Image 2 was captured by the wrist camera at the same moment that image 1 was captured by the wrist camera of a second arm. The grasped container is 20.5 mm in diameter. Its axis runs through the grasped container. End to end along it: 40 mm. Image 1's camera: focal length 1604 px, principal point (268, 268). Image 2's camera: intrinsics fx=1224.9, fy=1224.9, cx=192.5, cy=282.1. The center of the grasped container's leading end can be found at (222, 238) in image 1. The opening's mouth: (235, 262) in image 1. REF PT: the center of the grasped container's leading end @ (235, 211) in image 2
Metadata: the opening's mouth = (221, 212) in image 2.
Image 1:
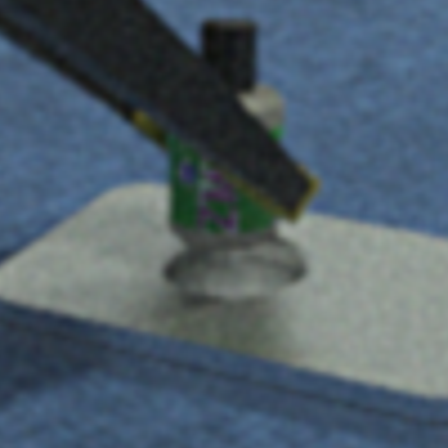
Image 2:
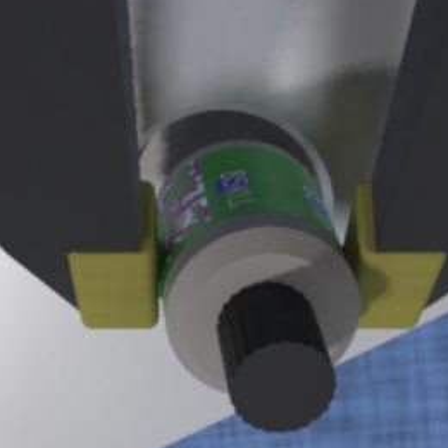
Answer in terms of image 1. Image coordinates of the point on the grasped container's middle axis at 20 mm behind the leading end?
(226, 132)

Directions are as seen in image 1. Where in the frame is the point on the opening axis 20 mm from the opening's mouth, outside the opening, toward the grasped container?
(234, 161)

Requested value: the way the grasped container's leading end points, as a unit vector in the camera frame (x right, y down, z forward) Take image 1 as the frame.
[-0.04, 0.95, 0.31]

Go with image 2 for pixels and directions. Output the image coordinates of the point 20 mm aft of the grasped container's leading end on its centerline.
(256, 288)

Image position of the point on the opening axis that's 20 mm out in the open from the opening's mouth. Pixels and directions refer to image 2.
(225, 269)

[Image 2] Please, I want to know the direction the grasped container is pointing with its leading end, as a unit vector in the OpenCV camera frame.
[-0.08, -0.47, 0.88]

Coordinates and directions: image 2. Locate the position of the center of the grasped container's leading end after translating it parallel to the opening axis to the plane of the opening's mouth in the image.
(234, 200)

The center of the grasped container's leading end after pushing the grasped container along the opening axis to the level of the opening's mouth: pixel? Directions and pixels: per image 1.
(223, 261)

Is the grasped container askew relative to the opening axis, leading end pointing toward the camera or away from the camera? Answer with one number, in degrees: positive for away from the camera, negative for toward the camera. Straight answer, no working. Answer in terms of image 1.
-7

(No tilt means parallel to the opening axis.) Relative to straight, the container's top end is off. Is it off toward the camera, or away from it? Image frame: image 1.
away

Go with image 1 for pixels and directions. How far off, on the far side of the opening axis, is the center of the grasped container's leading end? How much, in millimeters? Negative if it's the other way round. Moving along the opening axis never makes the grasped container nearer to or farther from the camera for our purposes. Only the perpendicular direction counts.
0.3

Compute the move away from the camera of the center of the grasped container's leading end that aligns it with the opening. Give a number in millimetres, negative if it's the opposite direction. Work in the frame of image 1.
-0.3

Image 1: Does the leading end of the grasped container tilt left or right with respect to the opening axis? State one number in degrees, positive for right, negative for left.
-2

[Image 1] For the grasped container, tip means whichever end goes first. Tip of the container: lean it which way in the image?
Right

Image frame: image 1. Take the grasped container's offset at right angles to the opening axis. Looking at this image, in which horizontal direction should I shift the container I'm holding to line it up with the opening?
To the right.

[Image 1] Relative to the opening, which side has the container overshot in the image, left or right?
Left
